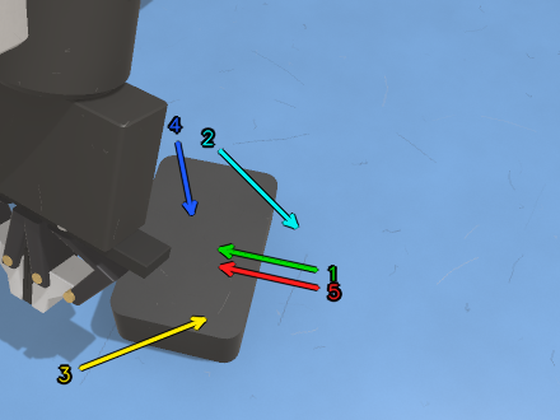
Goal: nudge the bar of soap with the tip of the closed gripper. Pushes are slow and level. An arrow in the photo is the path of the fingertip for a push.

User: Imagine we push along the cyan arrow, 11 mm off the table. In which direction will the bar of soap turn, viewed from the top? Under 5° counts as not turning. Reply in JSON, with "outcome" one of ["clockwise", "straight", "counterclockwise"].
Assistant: {"outcome": "clockwise"}
